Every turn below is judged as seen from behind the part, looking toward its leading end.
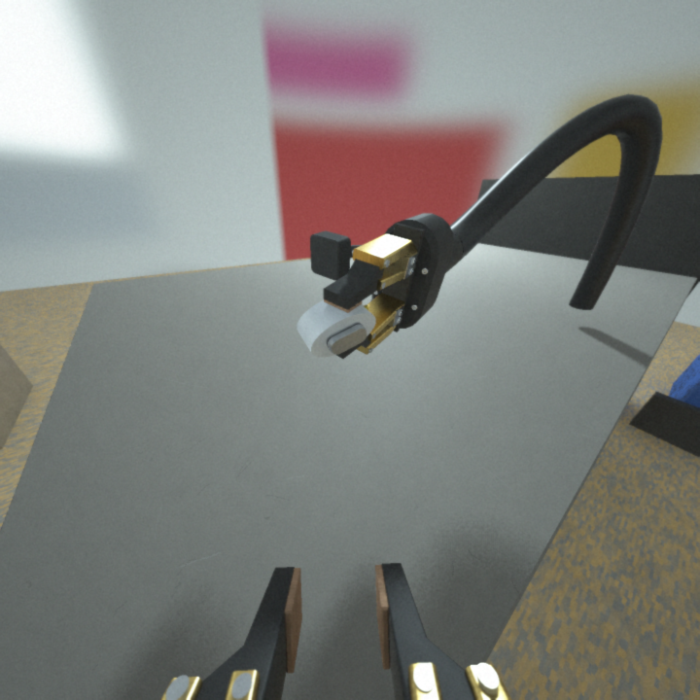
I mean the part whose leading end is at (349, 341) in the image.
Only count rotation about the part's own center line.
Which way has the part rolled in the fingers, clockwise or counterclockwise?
clockwise
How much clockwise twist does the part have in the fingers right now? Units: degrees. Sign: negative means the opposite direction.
16
